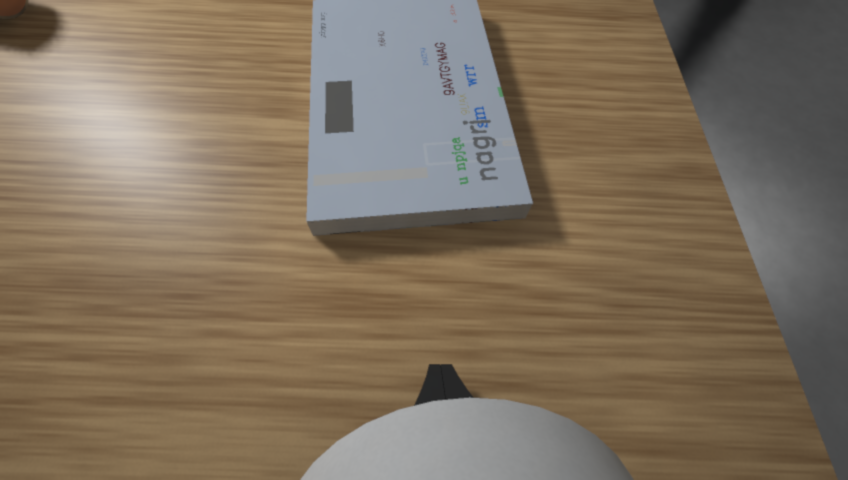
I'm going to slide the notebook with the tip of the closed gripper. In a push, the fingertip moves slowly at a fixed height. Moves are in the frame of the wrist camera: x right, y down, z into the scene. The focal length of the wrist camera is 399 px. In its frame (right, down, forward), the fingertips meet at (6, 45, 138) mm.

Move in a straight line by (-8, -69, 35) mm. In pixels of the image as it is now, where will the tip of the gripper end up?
(419, 184)

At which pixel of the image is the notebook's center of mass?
(406, 96)

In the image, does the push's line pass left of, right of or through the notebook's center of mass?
Through it

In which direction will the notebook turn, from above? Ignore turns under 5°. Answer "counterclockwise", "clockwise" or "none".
none

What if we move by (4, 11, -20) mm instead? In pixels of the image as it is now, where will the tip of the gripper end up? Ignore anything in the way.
(455, 429)

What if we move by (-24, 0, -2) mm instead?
(368, 370)

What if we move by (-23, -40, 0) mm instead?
(372, 252)

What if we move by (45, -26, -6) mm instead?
(575, 297)
